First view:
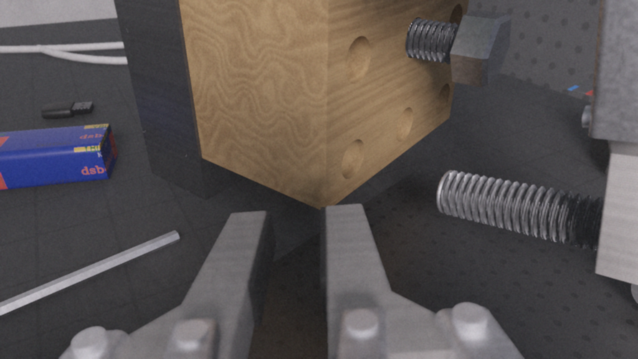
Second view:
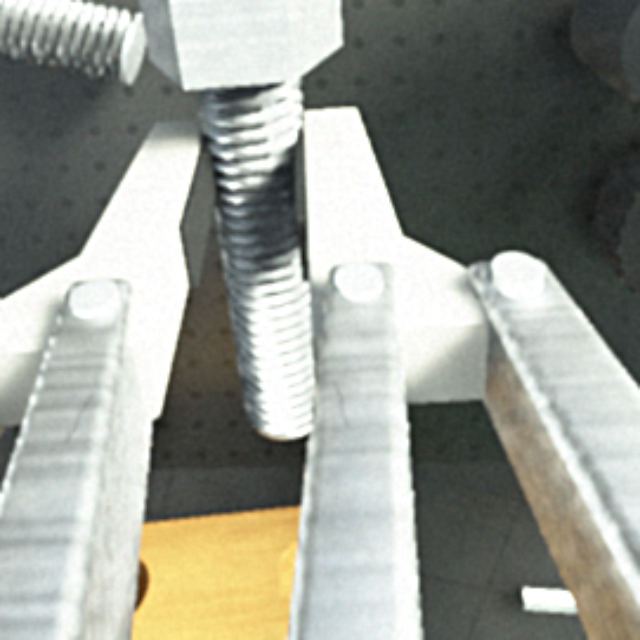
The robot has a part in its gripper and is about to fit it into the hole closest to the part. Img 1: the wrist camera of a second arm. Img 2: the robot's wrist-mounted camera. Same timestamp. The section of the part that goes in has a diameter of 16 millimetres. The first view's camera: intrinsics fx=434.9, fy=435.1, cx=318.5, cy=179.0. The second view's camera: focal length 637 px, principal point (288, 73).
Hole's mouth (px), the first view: (353, 159)
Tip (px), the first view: (446, 191)
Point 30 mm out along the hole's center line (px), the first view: (422, 183)
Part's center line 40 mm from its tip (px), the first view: (574, 219)
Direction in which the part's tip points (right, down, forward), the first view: [-0.73, -0.18, 0.66]
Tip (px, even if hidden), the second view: (286, 403)
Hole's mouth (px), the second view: (316, 570)
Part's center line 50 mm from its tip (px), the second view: (259, 178)
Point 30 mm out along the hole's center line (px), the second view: (293, 444)
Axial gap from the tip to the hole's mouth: 39.0 mm
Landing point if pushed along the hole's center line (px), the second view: (316, 570)
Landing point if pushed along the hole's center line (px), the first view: (353, 159)
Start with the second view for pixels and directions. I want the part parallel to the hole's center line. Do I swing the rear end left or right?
Left
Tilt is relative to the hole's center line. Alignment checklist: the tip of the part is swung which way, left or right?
left
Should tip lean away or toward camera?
toward
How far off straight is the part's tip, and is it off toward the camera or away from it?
11.2°, away from the camera
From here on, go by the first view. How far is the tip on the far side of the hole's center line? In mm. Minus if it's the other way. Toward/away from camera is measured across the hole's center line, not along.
-0.1
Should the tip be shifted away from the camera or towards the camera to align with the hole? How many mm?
Away, 0.1 mm
